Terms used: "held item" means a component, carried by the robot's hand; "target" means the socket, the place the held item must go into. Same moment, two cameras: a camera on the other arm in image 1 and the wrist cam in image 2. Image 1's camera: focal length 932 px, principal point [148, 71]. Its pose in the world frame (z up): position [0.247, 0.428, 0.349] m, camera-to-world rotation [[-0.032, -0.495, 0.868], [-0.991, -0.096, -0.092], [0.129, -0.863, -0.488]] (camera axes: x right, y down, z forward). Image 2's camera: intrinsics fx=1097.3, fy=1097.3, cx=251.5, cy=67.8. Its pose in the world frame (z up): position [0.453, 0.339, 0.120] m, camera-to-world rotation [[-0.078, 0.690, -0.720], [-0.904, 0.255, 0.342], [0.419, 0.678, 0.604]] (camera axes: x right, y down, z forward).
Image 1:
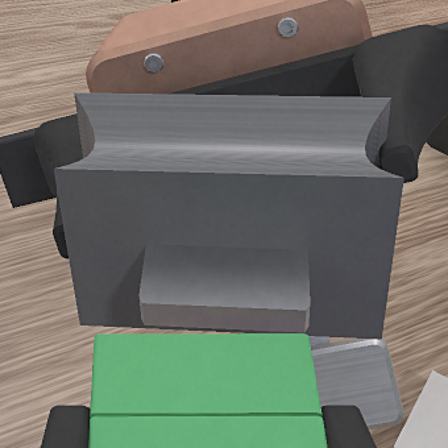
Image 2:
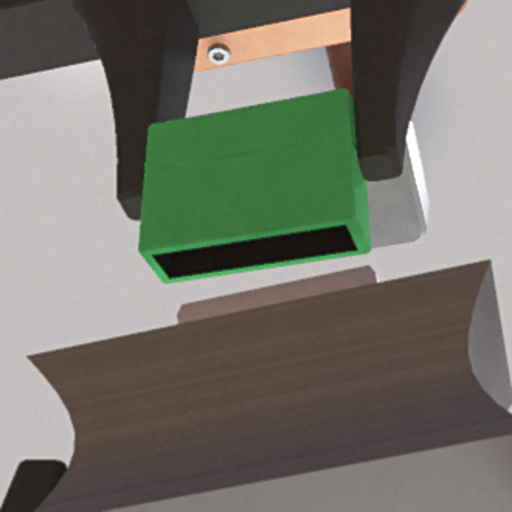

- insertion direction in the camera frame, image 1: [0.00, 0.60, -0.80]
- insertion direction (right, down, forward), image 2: [0.01, -0.77, 0.64]
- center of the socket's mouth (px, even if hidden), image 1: [200, 354]
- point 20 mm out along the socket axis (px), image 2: [252, 379]
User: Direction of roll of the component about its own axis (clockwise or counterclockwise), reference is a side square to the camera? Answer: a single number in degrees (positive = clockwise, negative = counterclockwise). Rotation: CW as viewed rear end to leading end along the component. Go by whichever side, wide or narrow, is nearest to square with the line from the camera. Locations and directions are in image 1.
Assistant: 3
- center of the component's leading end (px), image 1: [223, 317]
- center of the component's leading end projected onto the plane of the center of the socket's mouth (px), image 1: [227, 361]
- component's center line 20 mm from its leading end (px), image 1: [227, 230]
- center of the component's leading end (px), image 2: [279, 294]
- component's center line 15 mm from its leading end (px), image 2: [291, 393]
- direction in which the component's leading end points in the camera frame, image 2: [-0.09, -0.75, 0.66]
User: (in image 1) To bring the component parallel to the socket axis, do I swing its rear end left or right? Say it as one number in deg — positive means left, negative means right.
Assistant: 6
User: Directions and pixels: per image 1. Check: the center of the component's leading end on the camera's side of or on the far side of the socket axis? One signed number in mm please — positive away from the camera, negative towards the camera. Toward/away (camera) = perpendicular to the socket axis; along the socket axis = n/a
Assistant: 2
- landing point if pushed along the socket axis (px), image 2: [278, 242]
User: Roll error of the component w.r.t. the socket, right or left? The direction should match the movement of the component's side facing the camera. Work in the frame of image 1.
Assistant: left
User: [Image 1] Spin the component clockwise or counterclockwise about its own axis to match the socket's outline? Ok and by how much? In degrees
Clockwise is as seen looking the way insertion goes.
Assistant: 4 degrees counterclockwise
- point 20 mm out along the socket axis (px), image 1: [195, 258]
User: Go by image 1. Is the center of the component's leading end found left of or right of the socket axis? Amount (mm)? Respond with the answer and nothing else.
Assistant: 4 mm right
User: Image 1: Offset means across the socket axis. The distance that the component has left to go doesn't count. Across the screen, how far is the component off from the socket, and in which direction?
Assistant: 4 mm to the right
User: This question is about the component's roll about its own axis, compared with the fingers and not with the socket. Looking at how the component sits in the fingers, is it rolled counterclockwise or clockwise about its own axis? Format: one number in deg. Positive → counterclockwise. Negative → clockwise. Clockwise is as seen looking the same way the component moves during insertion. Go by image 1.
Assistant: 15
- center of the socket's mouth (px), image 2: [254, 252]
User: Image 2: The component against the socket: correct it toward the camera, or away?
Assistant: away
